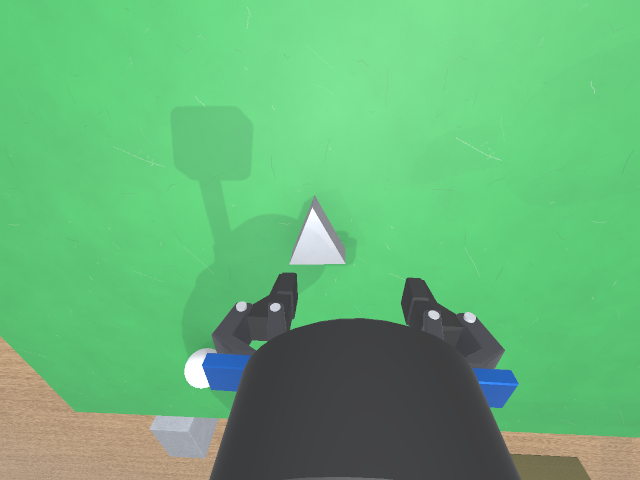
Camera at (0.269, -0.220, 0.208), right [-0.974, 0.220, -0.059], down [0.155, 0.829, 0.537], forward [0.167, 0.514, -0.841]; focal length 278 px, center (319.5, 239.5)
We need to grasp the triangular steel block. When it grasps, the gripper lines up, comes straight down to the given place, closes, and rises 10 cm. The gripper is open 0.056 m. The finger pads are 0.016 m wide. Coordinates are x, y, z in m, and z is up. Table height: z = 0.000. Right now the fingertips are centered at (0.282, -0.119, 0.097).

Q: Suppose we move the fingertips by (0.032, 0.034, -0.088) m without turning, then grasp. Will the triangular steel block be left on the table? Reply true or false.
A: false

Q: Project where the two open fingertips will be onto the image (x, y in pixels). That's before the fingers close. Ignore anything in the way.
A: (285, 252) and (348, 254)
